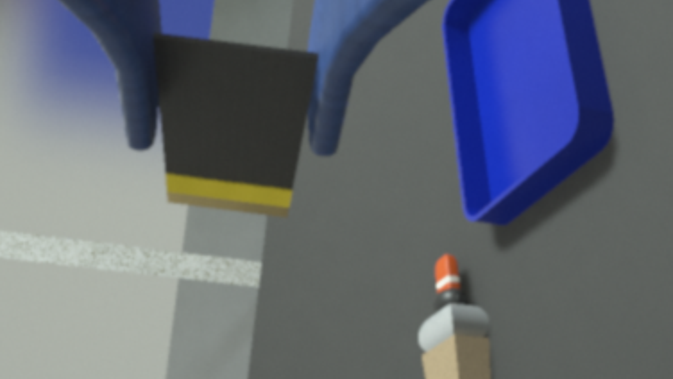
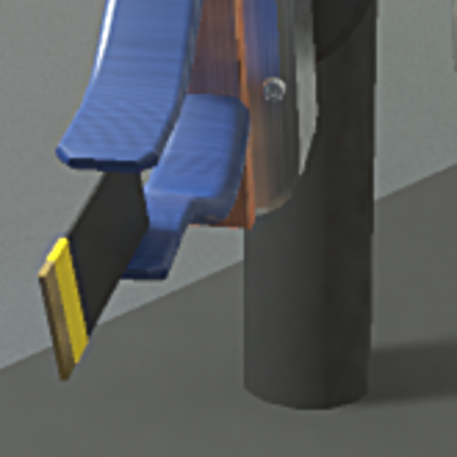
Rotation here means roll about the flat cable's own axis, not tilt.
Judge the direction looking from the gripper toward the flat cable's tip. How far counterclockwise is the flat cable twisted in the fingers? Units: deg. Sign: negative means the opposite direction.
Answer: -6
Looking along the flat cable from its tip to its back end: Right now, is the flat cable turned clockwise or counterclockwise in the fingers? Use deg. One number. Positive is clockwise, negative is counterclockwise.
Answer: -6
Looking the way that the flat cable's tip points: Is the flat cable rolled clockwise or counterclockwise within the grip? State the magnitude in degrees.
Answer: clockwise, 6 deg
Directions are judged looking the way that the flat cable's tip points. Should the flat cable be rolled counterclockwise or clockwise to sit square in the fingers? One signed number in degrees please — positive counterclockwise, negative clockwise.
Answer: 6
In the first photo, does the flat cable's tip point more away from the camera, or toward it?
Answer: away
